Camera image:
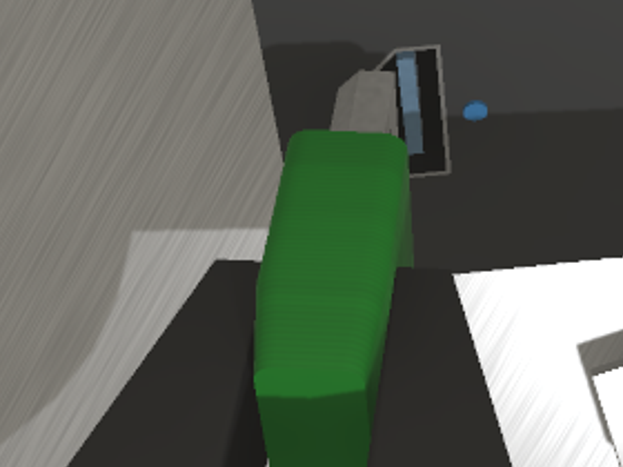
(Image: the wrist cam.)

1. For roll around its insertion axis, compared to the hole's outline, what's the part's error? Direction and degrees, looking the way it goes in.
Clockwise 2°
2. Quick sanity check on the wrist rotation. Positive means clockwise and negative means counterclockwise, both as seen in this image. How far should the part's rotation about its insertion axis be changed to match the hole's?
-2°
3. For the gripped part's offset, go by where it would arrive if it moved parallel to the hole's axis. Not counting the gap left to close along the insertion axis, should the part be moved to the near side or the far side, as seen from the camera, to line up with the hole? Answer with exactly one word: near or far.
far
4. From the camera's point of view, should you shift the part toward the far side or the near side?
The far side
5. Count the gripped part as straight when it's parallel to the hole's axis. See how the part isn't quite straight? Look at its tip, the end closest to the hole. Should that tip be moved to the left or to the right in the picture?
Left
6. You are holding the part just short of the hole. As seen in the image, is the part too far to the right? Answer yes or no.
No
